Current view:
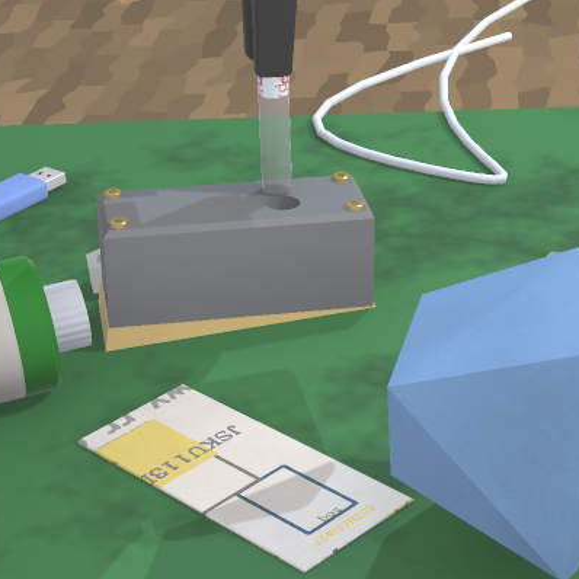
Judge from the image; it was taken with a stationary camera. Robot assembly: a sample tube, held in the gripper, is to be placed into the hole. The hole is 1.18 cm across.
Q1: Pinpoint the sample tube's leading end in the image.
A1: (277, 189)
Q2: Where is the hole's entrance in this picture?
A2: (282, 202)
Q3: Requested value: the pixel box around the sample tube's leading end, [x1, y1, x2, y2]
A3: [263, 184, 290, 194]
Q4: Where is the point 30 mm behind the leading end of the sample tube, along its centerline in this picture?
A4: (274, 103)
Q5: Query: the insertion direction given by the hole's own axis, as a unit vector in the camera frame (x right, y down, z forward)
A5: [0.00, 0.87, 0.49]
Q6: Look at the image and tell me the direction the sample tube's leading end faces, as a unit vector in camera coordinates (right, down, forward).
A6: [0.03, 0.89, 0.46]
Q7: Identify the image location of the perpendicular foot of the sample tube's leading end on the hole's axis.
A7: (282, 201)
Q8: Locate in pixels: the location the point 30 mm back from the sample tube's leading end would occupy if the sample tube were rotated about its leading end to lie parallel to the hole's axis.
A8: (276, 104)
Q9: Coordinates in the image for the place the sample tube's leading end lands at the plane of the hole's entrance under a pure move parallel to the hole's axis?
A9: (277, 190)
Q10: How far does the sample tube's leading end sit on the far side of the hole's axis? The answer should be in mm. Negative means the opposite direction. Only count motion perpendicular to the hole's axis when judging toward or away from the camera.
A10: 11
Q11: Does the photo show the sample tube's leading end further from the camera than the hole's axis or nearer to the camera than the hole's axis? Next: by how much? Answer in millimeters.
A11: further, 11 mm
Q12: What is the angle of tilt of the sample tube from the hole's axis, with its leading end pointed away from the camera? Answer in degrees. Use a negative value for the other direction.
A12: -2
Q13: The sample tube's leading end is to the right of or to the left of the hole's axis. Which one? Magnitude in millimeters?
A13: left, 2 mm
